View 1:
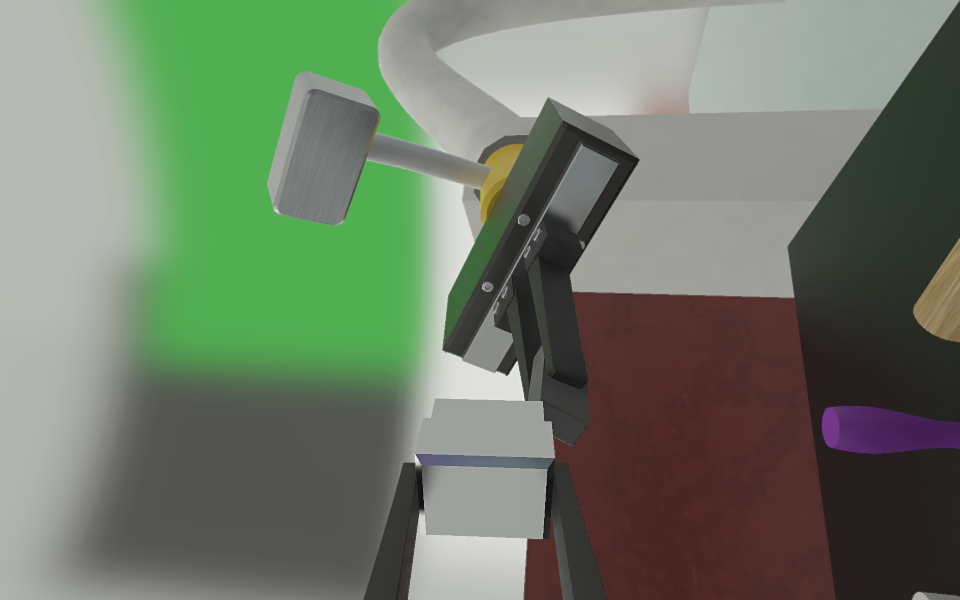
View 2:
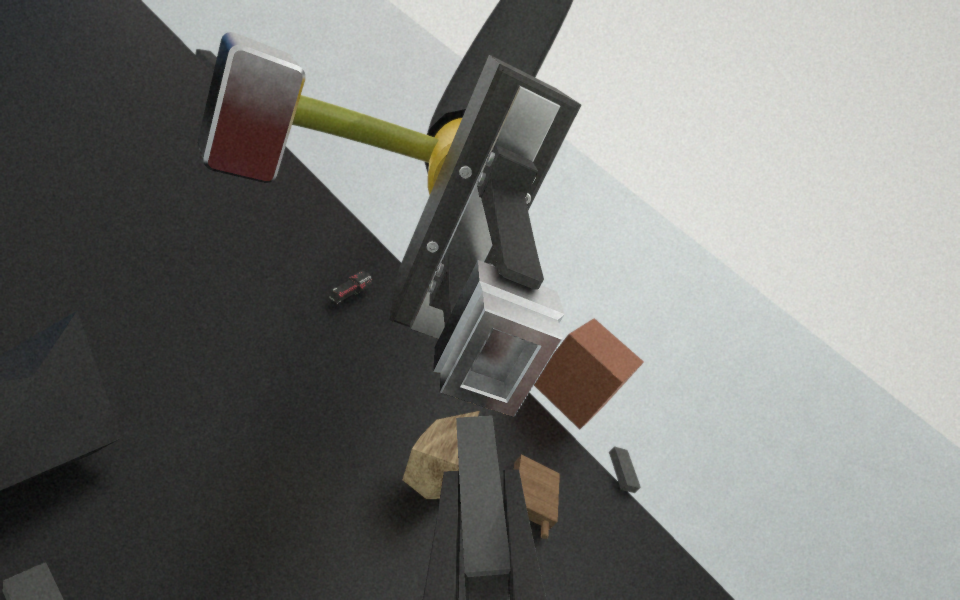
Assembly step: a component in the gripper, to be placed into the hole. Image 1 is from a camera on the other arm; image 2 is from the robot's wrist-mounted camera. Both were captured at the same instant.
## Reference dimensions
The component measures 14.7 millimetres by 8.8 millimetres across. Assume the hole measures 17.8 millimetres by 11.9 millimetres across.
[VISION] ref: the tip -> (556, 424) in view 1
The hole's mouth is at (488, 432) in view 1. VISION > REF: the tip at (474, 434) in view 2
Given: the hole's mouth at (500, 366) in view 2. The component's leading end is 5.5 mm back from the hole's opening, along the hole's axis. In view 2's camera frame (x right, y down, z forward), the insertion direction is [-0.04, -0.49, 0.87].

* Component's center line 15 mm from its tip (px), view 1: (558, 395)
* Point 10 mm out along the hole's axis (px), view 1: (490, 408)
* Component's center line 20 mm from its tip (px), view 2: (480, 505)
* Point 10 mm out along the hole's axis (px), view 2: (503, 392)
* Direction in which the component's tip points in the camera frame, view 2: [-0.08, -0.59, 0.80]
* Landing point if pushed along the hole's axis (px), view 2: (474, 420)
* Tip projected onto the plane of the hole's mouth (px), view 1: (558, 437)
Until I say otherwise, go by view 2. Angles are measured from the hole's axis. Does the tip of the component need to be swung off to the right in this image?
Yes.
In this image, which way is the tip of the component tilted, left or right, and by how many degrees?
Left, 2 degrees
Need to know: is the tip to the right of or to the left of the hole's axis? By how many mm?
8 mm left
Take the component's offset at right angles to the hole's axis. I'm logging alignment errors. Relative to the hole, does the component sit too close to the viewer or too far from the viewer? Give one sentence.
It sits too far from the viewer.
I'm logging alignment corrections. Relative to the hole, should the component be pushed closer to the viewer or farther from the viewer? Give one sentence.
It should be pushed closer to the viewer.
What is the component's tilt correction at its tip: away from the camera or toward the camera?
The tip needs 7° away from the camera.
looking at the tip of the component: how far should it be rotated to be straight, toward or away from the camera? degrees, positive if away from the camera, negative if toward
+7°
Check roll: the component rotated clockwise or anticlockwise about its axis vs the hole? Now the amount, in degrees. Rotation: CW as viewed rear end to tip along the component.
26 degrees anticlockwise
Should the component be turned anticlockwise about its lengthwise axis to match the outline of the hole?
No
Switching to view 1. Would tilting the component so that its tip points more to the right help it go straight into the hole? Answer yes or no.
yes
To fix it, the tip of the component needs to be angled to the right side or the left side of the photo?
It needs to be angled to the right side.
